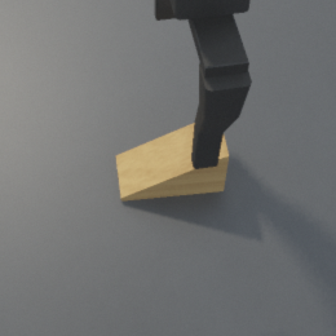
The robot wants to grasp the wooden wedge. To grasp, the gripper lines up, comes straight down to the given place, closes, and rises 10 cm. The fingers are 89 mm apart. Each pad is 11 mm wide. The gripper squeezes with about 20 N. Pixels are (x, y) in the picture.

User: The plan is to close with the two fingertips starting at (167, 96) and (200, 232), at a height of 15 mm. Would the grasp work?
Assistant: Yes
